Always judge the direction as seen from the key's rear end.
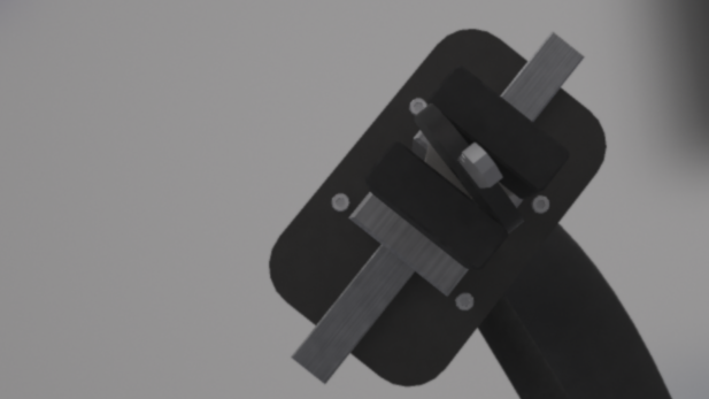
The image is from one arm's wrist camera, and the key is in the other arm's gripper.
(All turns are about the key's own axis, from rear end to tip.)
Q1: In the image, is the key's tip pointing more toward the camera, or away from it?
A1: Toward
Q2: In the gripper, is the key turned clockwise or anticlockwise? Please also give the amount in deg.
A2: Anticlockwise, 13 degrees
